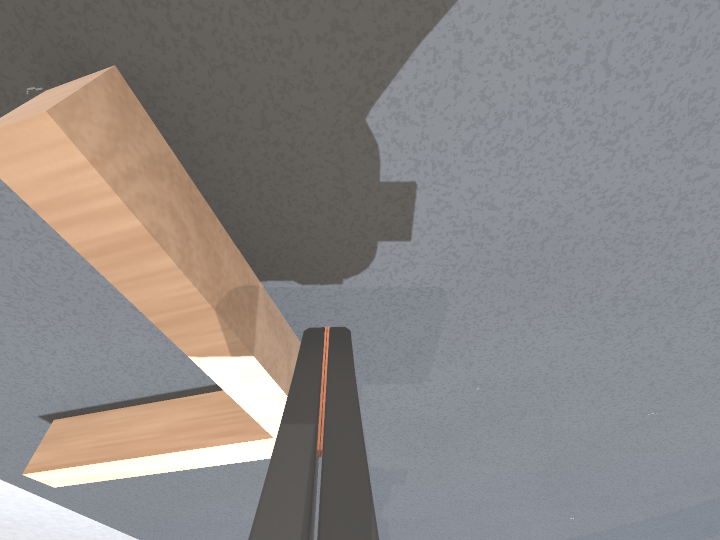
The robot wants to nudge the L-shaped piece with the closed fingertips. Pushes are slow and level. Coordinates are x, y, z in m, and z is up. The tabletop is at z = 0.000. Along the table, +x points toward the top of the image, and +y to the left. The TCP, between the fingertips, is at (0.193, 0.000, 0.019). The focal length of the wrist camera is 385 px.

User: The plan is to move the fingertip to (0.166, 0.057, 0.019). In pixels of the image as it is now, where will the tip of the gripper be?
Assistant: (179, 376)

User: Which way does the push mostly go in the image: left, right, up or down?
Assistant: left

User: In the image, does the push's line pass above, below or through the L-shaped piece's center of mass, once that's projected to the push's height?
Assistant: Above it

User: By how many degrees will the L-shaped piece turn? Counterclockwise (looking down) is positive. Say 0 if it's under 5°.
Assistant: 11

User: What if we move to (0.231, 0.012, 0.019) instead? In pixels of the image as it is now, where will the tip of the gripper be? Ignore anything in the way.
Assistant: (275, 242)

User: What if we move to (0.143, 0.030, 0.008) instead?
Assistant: (267, 382)
